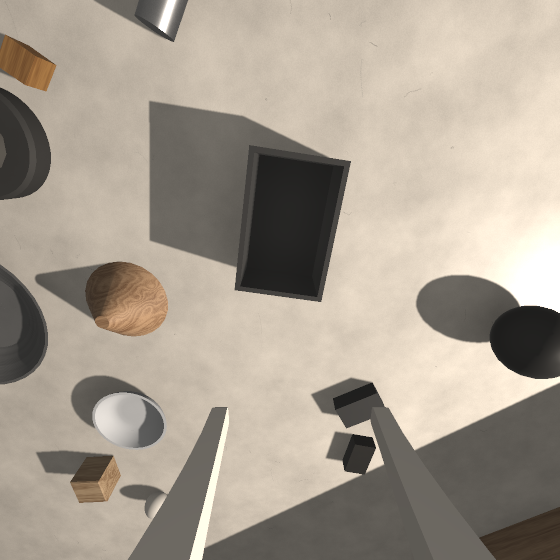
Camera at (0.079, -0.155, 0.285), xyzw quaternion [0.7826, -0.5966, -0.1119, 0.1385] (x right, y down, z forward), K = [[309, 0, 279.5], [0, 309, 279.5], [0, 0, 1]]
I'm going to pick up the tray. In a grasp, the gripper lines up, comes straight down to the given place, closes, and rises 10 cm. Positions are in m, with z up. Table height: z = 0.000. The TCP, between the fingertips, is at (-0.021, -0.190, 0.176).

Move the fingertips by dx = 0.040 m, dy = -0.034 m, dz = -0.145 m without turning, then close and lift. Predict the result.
It's held firmly, and lifts cleanly.

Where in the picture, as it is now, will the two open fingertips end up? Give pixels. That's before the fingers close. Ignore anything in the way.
(305, 258) and (381, 257)

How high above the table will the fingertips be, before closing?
0.031 m

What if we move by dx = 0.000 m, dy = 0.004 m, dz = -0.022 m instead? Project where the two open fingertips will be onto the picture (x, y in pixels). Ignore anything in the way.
(227, 380) and (352, 379)

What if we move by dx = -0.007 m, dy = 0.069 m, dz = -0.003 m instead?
(75, 387) and (218, 386)

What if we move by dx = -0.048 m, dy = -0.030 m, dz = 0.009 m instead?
(265, 516) and (398, 516)

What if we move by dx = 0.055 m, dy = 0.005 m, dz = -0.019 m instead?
(250, 285) and (395, 284)
